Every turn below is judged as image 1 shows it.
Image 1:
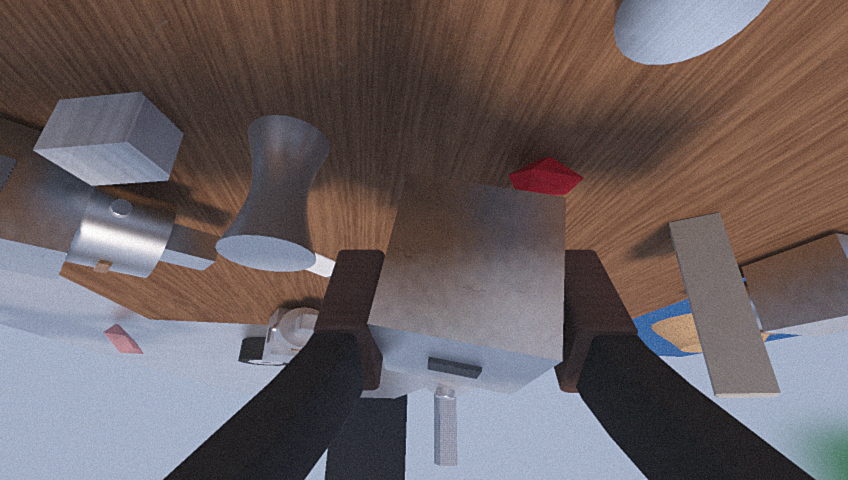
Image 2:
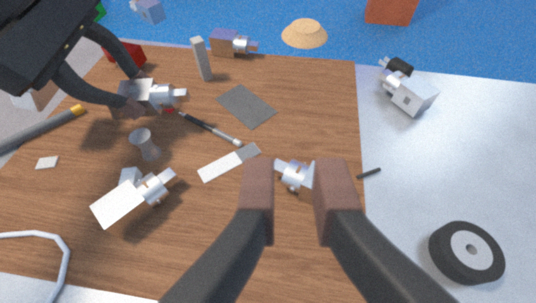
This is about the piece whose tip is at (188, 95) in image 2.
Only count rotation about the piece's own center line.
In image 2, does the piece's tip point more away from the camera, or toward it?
Toward
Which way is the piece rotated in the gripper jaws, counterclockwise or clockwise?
Clockwise
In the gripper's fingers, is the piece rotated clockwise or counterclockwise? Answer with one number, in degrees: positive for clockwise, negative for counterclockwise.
10
